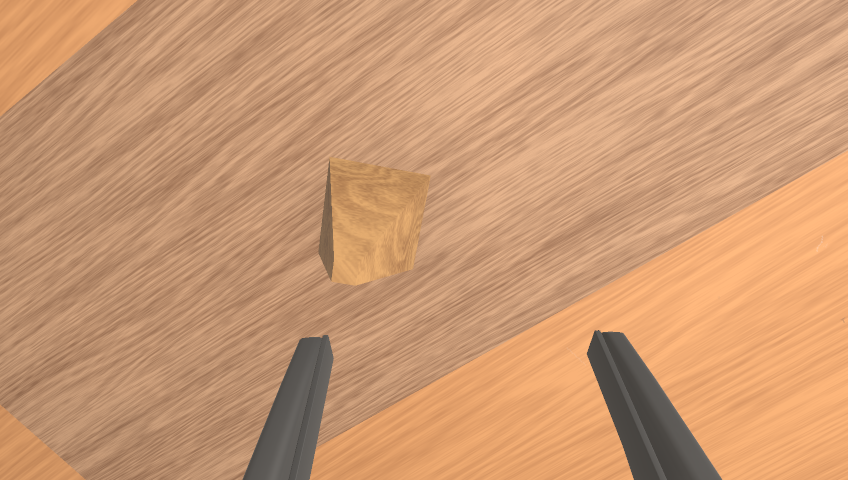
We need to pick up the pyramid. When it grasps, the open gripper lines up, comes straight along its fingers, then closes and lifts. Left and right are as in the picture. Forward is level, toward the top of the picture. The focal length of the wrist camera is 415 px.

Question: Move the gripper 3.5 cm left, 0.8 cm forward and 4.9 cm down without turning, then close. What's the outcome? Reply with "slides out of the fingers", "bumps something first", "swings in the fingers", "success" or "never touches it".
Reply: success
